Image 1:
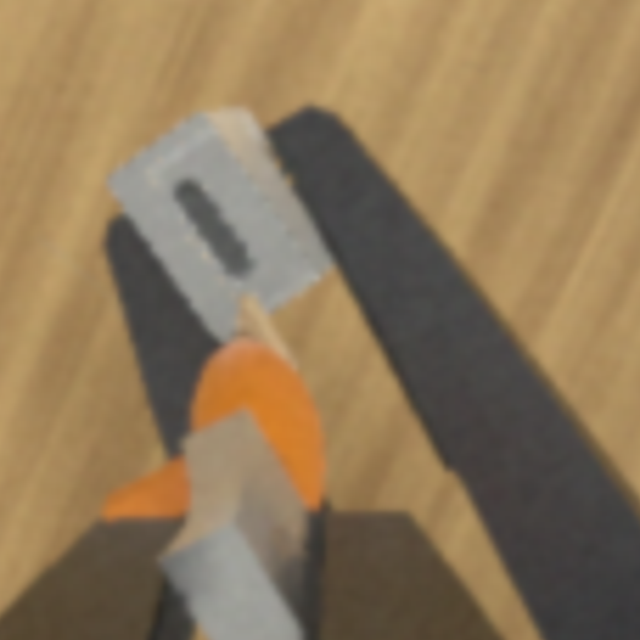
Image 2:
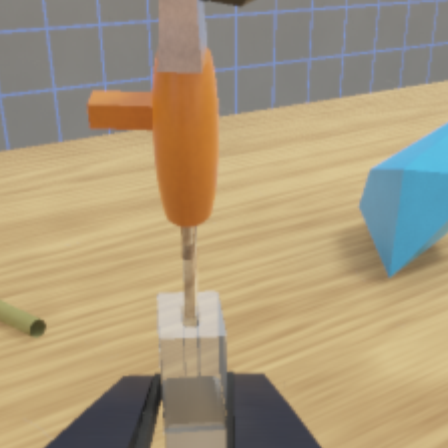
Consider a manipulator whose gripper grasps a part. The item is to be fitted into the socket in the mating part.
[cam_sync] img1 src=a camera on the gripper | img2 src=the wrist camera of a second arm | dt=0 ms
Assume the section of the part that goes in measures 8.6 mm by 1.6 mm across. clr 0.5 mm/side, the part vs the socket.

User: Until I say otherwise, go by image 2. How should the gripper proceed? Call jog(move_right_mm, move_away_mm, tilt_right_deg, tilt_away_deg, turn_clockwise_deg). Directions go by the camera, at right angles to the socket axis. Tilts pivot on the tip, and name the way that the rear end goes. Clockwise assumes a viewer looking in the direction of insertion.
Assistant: jog(-0.3, 10.4, 0, 12, -7)
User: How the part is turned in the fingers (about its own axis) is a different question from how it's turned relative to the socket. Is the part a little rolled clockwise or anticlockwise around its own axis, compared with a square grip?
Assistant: Anticlockwise
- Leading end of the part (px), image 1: x=269, y=337
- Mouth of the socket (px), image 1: x=212, y=229
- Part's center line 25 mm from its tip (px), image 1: x=260, y=437
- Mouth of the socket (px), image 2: x=190, y=313
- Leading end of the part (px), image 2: x=191, y=301
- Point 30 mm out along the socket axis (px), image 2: x=183, y=127
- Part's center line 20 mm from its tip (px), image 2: x=187, y=179
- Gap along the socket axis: 6.8 mm
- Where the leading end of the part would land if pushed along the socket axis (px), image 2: x=193, y=342
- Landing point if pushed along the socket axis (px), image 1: x=280, y=327
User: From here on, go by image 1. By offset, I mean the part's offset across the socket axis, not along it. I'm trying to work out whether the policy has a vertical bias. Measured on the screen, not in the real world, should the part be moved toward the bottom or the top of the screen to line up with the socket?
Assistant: Top
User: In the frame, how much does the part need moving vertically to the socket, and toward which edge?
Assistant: 8.6 mm, toward the top edge
